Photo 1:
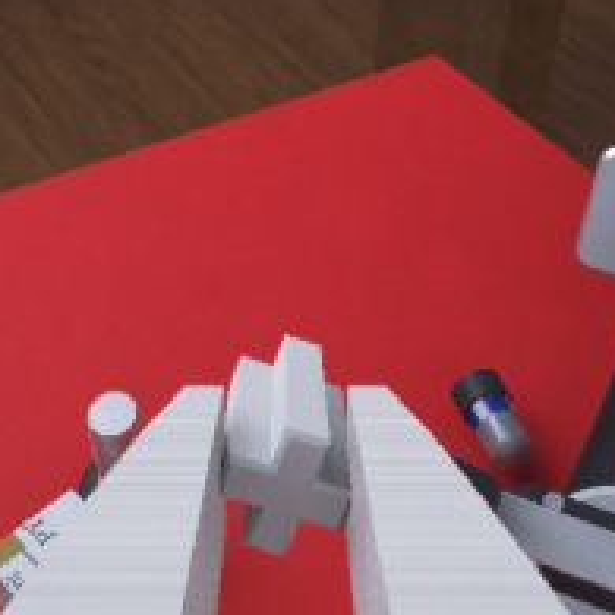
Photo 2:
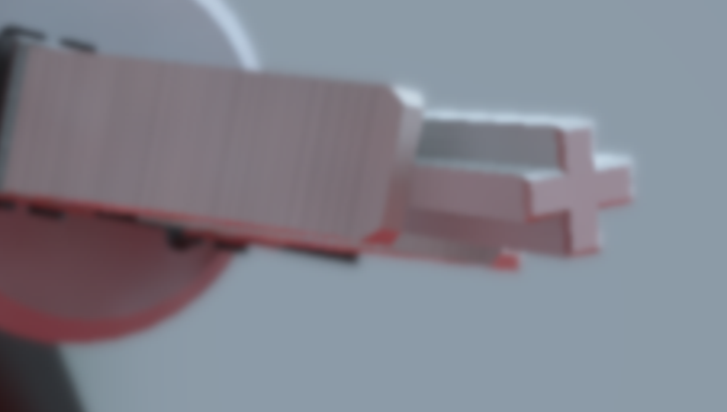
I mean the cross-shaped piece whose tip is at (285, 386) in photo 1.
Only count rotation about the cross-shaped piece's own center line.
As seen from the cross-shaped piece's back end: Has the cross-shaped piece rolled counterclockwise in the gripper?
No
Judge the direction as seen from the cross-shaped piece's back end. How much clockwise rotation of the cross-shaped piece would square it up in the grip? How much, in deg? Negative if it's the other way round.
-19
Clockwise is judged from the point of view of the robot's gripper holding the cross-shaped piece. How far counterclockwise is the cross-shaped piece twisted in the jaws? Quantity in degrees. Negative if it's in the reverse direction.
-19
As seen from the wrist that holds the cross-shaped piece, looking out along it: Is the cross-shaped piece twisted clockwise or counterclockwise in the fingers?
Clockwise
